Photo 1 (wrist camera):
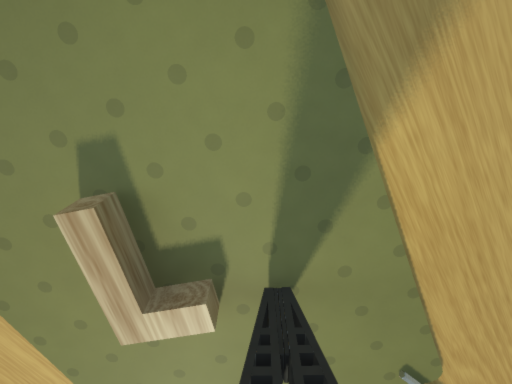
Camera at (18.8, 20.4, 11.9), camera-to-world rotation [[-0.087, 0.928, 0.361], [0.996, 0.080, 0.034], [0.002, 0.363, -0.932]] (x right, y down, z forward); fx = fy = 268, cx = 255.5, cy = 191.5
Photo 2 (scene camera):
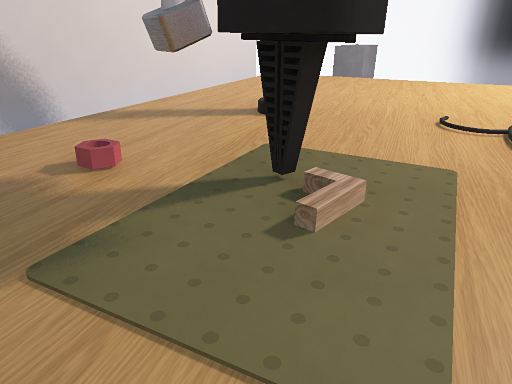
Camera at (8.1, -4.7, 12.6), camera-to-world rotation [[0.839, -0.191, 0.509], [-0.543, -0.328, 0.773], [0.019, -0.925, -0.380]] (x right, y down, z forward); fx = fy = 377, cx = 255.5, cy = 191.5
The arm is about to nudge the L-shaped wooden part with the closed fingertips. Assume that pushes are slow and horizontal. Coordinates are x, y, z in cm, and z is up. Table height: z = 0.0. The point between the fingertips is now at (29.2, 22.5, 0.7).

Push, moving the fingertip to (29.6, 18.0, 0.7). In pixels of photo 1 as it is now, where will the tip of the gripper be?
(191, 299)

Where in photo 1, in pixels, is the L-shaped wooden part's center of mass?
(138, 283)

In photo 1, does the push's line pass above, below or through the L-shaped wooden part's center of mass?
Below it

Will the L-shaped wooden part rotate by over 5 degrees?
Yes

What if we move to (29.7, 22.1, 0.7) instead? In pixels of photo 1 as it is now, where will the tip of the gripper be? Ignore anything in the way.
(268, 306)

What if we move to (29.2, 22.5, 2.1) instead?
(279, 322)
